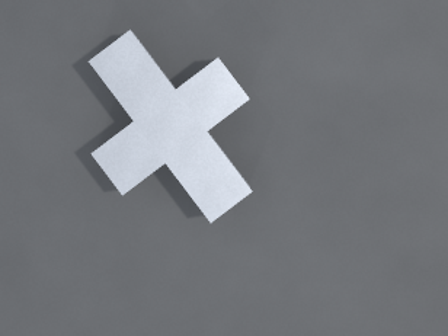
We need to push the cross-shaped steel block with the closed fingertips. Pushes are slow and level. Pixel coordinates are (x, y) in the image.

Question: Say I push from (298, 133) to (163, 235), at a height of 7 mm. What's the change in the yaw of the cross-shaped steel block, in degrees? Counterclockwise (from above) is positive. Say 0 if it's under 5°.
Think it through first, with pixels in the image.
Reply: In the image, it goes mostly left.
The center of mass is at (171, 125).
The push's line passes below the center of mass.
Pushing left, below the center of mass, turns it clockwise.
Answer: -52
